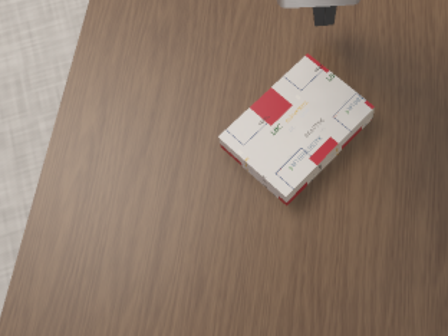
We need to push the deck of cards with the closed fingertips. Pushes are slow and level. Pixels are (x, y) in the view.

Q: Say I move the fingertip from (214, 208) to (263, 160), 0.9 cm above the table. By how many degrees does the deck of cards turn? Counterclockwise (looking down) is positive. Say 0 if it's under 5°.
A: 0
